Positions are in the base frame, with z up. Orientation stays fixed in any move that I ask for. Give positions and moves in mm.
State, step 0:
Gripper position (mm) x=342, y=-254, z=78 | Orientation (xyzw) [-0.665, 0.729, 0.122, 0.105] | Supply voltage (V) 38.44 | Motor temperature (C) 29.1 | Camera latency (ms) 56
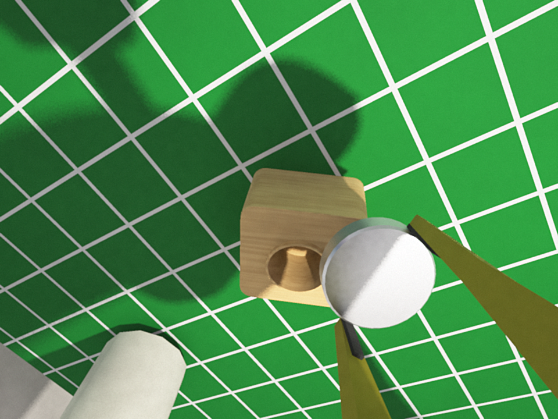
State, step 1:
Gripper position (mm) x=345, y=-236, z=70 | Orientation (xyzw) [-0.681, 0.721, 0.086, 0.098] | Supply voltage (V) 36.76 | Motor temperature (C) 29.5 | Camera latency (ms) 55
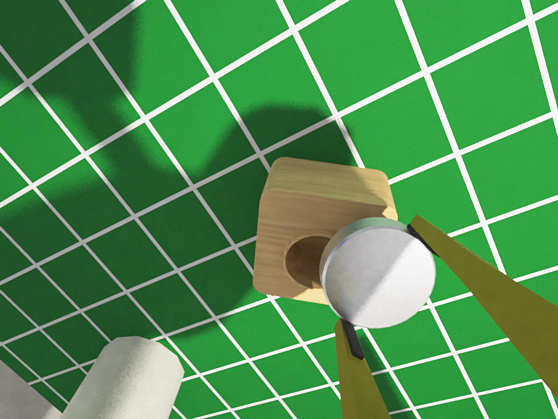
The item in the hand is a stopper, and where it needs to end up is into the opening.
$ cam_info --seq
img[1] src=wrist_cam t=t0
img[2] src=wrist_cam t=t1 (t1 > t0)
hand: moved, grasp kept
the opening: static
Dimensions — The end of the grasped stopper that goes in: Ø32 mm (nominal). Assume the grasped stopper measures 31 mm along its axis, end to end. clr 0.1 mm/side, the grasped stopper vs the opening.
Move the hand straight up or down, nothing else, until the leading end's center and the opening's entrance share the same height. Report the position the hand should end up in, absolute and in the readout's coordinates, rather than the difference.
x=345, y=-236, z=67
